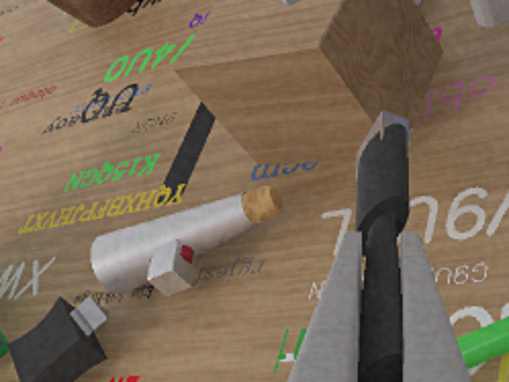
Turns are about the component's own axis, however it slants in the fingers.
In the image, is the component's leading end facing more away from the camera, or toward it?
Away
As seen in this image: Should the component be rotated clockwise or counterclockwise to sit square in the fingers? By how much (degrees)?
25 deg counterclockwise
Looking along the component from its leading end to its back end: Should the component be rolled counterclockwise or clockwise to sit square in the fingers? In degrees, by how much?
25 deg clockwise
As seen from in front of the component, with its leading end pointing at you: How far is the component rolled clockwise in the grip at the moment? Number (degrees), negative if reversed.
-25
